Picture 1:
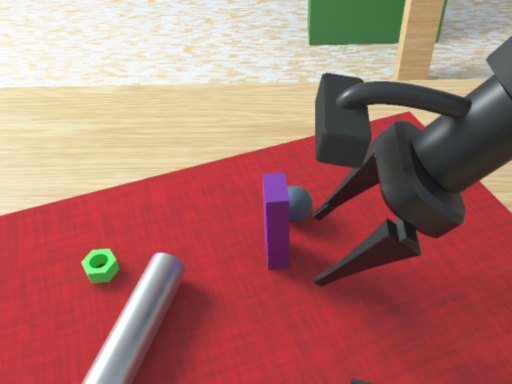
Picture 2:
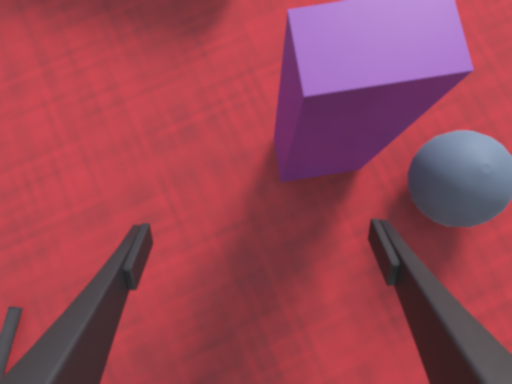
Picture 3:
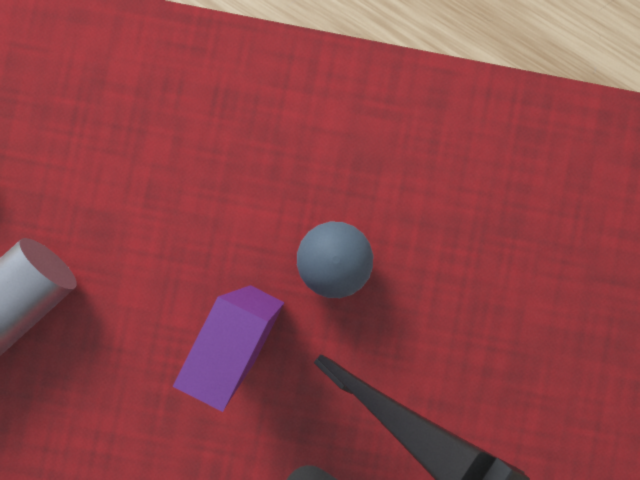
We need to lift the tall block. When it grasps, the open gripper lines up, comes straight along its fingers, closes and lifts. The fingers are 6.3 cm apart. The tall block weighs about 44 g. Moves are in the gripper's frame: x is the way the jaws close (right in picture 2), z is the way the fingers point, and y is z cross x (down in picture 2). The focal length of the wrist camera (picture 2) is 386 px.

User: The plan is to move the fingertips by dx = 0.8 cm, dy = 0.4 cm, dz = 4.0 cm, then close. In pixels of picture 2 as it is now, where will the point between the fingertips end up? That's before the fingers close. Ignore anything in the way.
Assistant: (279, 178)

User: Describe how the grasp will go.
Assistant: A finger catches its edge, and pushes it aside.

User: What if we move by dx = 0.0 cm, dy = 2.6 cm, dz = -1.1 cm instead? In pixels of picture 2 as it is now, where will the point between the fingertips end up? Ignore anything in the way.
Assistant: (262, 322)

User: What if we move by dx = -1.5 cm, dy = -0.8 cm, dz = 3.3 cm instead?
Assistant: (215, 159)

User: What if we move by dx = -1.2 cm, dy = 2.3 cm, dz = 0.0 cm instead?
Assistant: (225, 290)

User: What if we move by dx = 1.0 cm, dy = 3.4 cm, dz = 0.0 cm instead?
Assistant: (290, 311)

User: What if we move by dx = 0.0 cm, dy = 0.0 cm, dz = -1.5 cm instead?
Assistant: (260, 266)

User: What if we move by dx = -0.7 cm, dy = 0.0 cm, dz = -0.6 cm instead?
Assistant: (236, 244)
